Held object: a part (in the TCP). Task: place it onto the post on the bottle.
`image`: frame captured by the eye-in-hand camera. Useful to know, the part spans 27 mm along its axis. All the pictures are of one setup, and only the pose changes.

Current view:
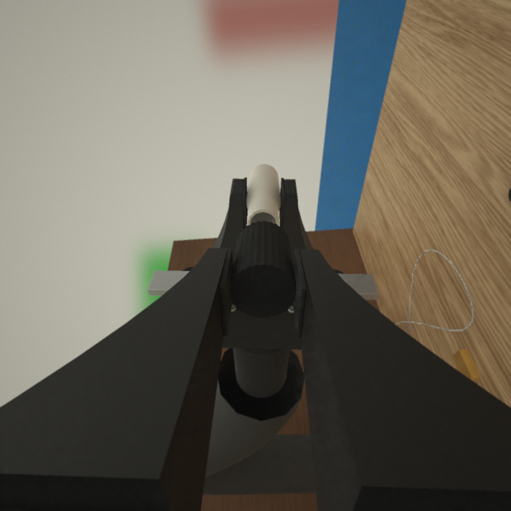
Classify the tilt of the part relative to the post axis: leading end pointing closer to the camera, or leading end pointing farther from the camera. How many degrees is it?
0.0 degrees

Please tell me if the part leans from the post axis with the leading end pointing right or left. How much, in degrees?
0.2 degrees left

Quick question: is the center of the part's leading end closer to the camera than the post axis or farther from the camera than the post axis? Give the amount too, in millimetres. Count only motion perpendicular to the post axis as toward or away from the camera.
0.0 mm

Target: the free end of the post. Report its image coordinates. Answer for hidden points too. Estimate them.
[263, 224]

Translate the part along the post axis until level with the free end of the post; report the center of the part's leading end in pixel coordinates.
[263, 224]

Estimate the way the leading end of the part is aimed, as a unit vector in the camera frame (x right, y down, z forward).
[0.03, -0.51, 0.86]

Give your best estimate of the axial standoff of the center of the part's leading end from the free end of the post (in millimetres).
16.9

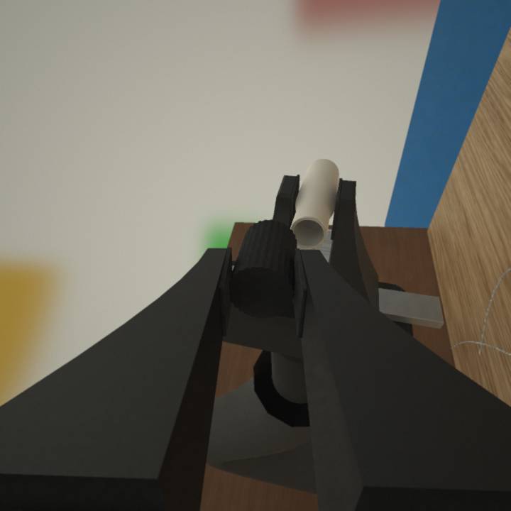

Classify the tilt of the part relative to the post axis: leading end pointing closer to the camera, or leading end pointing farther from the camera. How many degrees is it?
1.6 degrees farther

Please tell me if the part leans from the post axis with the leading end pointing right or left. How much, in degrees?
6.3 degrees left

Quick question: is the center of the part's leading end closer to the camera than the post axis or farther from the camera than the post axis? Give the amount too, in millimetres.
5.9 mm farther

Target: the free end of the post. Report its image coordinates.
[308, 233]

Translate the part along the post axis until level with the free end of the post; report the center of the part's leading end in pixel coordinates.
[272, 236]

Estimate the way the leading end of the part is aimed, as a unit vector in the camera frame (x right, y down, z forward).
[0.14, -0.55, 0.82]

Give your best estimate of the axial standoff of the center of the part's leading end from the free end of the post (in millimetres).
4.6

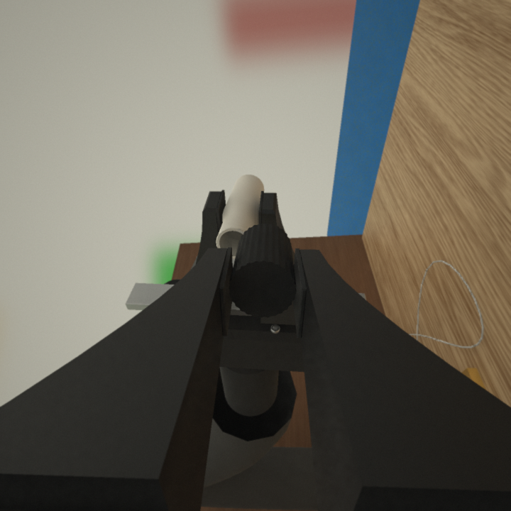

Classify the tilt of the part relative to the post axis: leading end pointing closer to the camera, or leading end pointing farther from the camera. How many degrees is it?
3.5 degrees farther

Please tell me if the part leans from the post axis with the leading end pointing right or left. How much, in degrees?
0.6 degrees left

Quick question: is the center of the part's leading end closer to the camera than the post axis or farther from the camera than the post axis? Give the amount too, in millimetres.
2.7 mm closer

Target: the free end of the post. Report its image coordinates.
[233, 243]

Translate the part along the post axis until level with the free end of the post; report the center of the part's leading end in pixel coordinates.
[265, 243]

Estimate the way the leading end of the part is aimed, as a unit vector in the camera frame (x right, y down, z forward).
[0.05, -0.46, 0.89]

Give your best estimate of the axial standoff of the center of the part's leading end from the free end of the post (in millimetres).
3.3

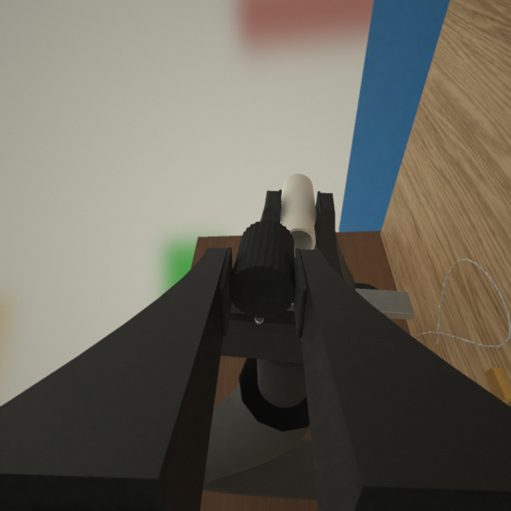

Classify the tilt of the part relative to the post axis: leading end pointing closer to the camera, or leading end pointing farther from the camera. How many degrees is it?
0.8 degrees closer

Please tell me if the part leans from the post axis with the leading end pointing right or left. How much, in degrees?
1.0 degrees left

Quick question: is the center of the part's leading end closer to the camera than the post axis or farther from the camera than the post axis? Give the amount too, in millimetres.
4.2 mm closer

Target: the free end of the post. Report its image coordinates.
[298, 242]

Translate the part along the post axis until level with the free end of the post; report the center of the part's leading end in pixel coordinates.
[269, 231]

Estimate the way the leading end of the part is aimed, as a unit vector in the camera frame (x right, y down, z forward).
[0.09, -0.54, 0.84]

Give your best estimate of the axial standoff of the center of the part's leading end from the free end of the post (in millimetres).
9.9

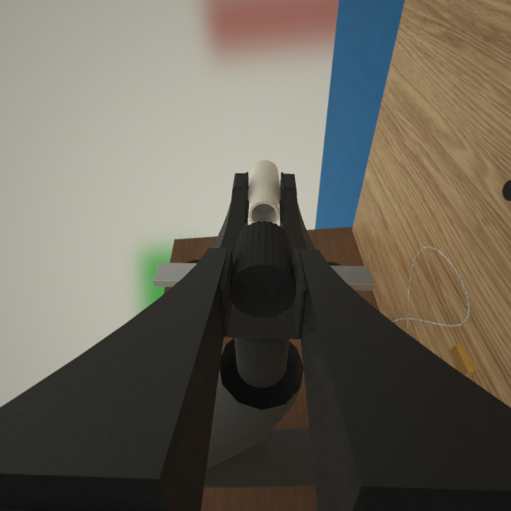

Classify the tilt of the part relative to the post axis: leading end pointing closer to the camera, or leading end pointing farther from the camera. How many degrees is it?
0.0 degrees

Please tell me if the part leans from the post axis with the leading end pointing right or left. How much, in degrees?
0.0 degrees

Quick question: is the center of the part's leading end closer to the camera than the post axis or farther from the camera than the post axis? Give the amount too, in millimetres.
0.0 mm

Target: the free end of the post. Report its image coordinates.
[263, 215]

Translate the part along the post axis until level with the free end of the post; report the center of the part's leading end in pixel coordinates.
[263, 215]

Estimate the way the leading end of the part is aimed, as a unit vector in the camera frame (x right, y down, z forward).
[0.03, -0.51, 0.86]

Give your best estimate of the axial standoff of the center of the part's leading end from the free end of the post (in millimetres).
25.9

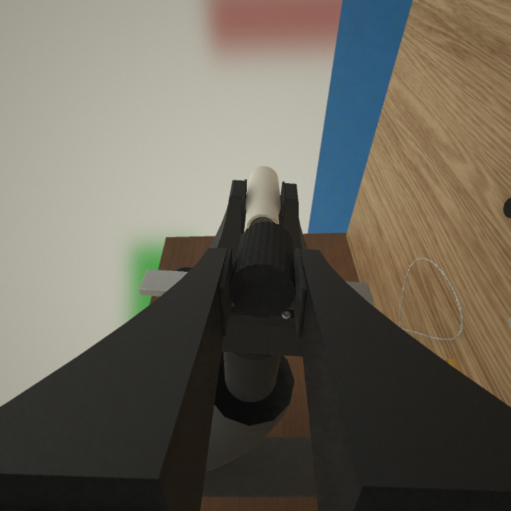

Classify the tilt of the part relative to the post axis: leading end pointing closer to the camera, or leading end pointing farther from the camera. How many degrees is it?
0.5 degrees farther

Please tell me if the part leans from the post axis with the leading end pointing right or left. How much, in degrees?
2.9 degrees right

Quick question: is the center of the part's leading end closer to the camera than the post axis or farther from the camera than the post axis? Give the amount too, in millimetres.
0.1 mm farther

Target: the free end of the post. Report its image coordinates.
[262, 229]

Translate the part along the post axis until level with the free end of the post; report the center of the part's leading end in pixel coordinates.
[266, 229]

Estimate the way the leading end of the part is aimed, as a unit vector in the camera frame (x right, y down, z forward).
[0.08, -0.50, 0.86]

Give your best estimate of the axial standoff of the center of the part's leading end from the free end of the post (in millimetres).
12.8

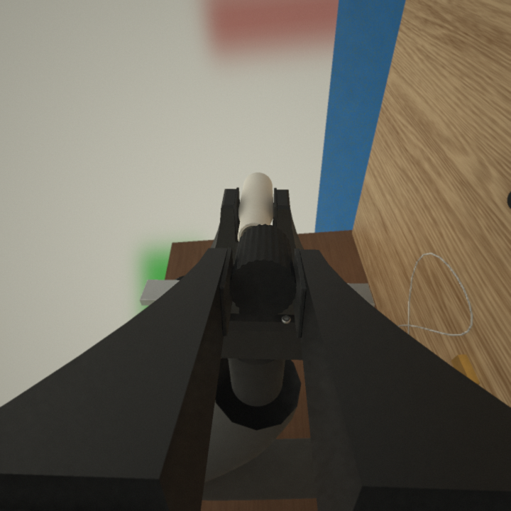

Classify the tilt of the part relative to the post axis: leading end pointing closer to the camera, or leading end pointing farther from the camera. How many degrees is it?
5.2 degrees farther

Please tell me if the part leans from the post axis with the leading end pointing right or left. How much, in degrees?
0.6 degrees right

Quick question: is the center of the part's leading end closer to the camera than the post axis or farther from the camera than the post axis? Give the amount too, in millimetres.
1.8 mm closer

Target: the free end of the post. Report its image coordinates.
[254, 237]

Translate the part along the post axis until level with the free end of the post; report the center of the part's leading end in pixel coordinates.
[264, 234]

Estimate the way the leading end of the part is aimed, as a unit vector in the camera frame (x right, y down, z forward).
[0.04, -0.43, 0.90]

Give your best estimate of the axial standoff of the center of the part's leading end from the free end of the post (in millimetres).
11.6

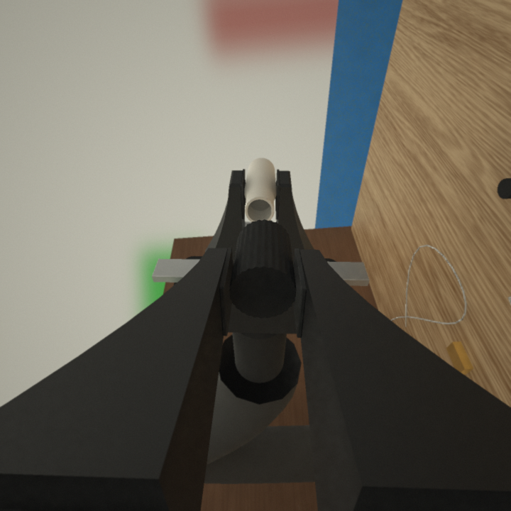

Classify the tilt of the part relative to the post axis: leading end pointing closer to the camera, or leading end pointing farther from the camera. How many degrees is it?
2.4 degrees closer

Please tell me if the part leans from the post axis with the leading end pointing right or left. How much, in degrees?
0.2 degrees right

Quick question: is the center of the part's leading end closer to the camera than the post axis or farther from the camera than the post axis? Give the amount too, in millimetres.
0.5 mm closer

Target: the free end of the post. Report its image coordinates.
[259, 211]

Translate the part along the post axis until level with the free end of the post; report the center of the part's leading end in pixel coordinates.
[264, 210]

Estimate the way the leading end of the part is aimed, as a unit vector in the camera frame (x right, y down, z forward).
[0.03, -0.55, 0.84]

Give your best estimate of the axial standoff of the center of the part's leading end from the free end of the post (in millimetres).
30.4
